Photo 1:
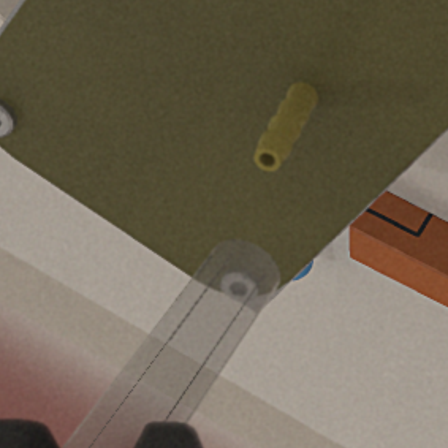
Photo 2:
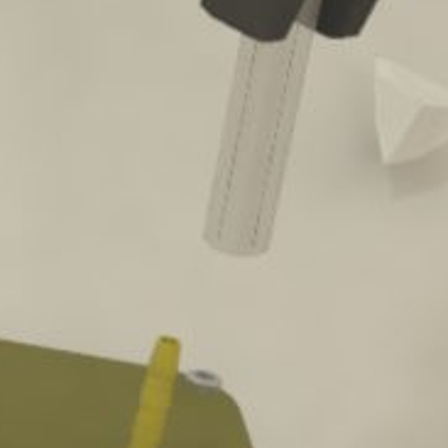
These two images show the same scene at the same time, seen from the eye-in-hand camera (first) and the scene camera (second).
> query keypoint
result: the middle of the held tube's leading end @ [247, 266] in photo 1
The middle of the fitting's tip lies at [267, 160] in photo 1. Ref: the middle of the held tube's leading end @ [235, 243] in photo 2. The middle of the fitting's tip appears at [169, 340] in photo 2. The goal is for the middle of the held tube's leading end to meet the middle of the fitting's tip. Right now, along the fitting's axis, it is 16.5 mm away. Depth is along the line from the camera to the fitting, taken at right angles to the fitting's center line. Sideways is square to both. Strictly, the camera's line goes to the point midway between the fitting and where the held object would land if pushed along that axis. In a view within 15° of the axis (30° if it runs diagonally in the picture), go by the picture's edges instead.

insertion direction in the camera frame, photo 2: [-0.16, 0.92, 0.35]
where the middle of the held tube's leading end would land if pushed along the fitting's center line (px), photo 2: [206, 356]
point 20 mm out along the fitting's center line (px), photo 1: [220, 242]
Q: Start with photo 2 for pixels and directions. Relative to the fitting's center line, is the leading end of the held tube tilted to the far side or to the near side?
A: far side
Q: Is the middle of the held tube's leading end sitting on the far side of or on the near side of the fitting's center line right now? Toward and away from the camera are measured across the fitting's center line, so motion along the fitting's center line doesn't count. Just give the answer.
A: near side
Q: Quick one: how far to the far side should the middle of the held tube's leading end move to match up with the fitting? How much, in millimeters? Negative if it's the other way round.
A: 2.6
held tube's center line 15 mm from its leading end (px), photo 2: [256, 139]
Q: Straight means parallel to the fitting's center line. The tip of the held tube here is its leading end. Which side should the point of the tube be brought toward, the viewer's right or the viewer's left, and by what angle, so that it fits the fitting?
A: The viewer's left, 3°
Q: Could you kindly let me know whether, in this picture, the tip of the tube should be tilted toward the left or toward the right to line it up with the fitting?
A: The tip should be tilted toward the left.
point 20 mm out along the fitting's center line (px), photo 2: [203, 203]
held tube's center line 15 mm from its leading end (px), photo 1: [191, 344]
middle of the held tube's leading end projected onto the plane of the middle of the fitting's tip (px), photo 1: [281, 197]
